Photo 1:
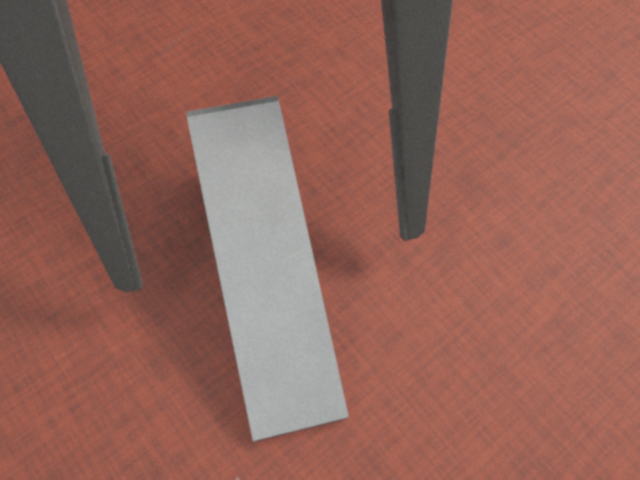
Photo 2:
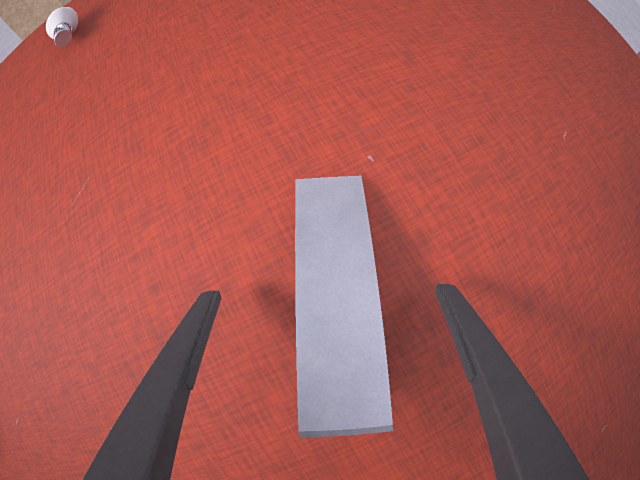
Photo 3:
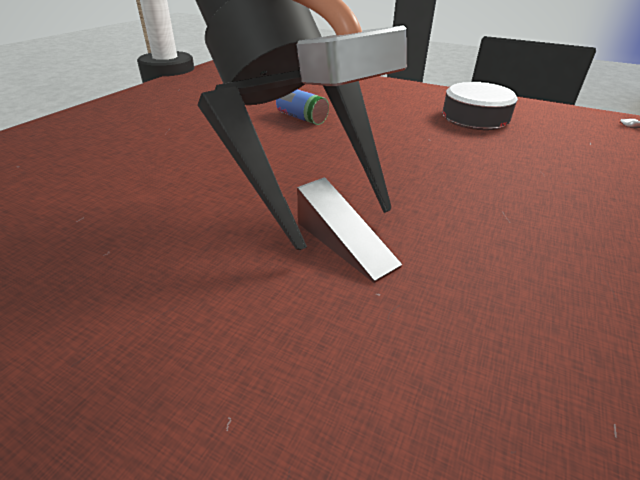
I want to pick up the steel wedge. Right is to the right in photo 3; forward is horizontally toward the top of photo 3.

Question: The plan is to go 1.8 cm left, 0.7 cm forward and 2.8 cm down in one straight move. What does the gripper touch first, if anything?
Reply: The table
